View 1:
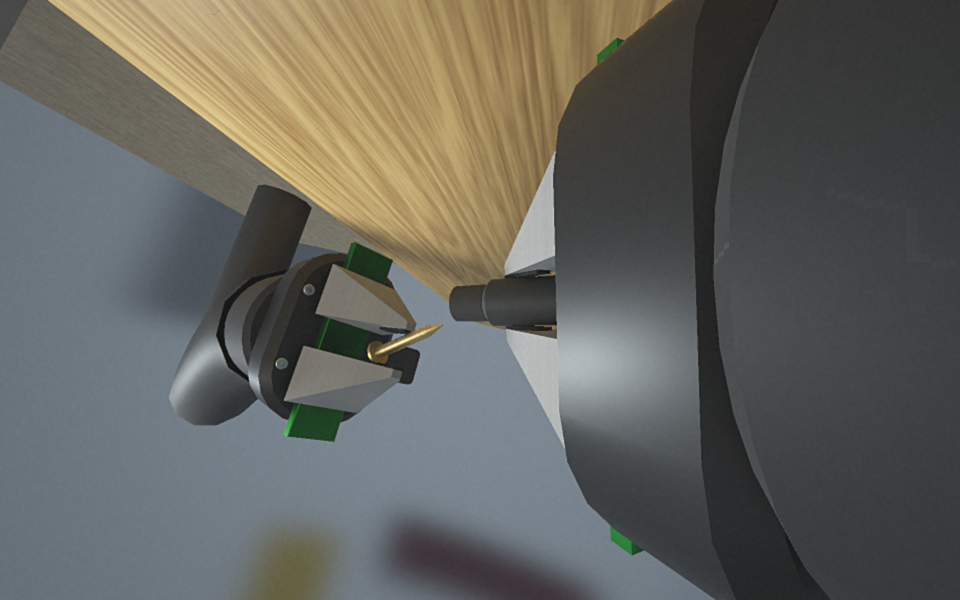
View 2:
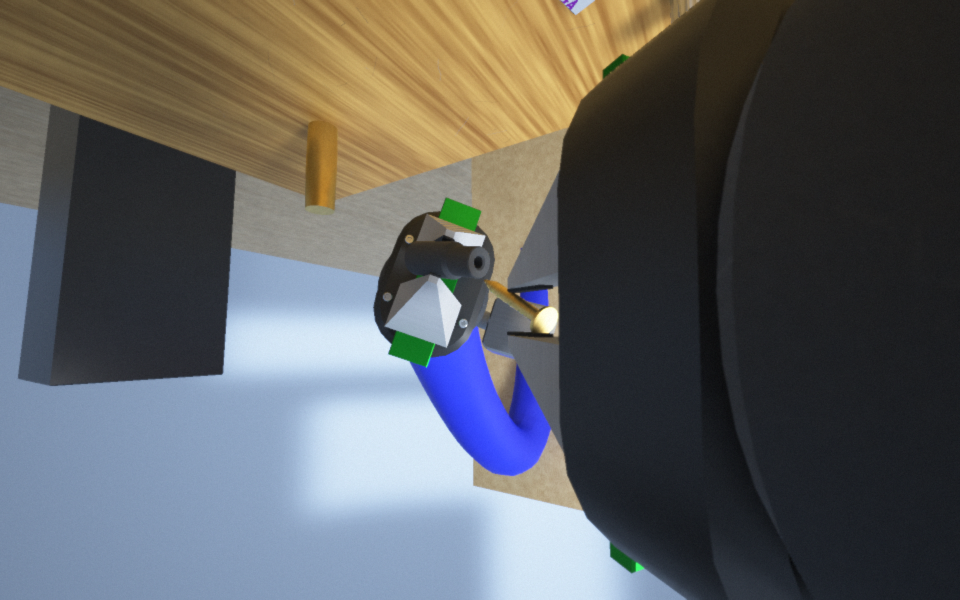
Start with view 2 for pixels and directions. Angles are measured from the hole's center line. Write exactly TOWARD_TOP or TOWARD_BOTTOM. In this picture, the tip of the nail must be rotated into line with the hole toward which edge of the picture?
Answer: TOWARD_BOTTOM
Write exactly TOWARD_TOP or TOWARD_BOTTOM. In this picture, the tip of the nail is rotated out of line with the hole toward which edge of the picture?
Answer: TOWARD_TOP
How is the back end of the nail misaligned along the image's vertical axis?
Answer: Tilted down
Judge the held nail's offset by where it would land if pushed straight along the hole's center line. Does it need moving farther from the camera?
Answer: Yes.
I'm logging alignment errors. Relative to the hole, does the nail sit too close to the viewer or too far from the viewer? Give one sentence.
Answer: It sits too close to the viewer.
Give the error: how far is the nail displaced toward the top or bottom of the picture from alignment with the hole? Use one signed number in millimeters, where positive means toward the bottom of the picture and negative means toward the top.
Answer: +6 mm
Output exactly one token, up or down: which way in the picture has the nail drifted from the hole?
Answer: down
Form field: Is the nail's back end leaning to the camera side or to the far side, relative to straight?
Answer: The back end leans 8° to the camera side.
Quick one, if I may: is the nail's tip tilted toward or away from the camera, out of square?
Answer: Away
